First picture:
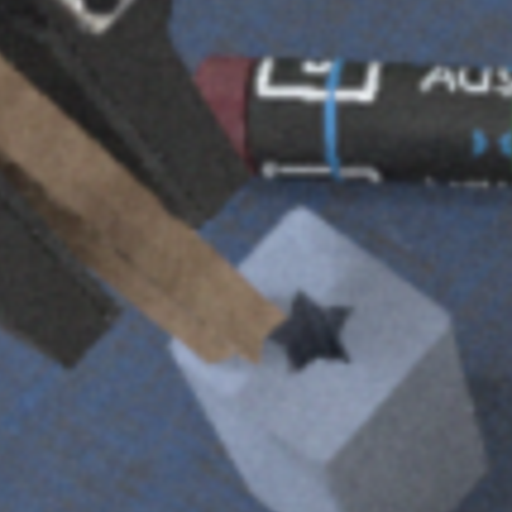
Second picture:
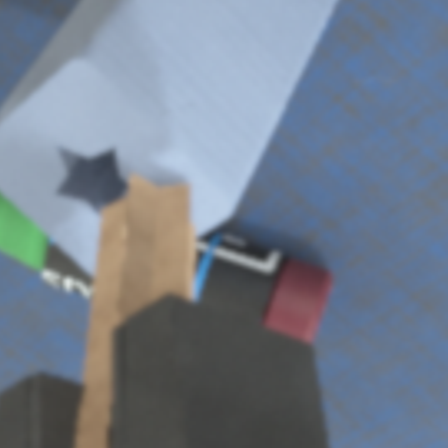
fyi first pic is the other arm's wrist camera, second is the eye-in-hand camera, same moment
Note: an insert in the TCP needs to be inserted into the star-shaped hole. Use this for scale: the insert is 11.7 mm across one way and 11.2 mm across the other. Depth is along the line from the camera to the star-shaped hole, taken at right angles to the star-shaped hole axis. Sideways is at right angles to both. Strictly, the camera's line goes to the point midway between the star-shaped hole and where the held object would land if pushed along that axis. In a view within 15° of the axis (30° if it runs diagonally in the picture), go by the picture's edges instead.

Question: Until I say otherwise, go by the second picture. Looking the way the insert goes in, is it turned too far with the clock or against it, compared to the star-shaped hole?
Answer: With it
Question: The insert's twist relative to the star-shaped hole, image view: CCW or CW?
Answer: CW
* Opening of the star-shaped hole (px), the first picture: (310, 333)
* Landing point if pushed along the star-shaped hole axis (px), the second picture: (157, 197)
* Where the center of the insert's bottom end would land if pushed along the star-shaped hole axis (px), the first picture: (246, 336)
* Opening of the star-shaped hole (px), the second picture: (95, 182)
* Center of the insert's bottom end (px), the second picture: (152, 205)
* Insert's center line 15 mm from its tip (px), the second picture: (146, 297)
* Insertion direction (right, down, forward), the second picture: [0.37, -0.69, 0.63]
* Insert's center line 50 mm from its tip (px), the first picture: (9, 129)
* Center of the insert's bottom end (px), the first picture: (243, 330)
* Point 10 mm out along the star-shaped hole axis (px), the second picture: (64, 233)
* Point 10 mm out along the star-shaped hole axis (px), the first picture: (296, 298)
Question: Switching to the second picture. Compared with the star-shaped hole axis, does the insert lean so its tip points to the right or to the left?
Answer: Left
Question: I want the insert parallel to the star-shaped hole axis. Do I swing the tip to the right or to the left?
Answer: Right
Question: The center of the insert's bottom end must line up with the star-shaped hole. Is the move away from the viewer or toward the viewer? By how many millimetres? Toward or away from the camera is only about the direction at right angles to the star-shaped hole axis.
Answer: Away, 3 mm
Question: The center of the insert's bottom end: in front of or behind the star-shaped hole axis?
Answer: In front
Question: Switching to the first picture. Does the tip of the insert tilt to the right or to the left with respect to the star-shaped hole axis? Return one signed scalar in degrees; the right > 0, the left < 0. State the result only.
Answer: 15
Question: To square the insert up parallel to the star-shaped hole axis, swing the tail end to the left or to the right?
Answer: Right
